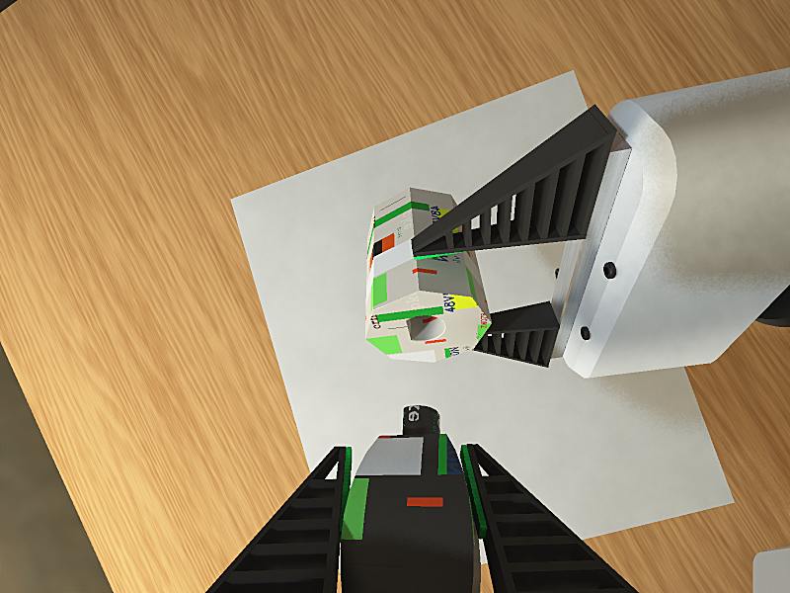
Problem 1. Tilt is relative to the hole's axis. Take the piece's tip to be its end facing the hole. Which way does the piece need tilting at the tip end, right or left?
Left
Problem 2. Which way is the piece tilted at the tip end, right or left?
Right
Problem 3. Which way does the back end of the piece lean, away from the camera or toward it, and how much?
Toward the camera, 2 degrees.
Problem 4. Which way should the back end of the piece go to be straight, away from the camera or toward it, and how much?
Away from the camera, 2 degrees.
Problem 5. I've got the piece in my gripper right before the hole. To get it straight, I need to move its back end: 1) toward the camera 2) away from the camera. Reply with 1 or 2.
2
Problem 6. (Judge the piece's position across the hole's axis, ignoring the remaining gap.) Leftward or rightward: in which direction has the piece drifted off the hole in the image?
Leftward
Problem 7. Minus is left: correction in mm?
3.7 mm
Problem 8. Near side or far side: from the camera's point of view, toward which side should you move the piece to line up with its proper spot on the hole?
Near side
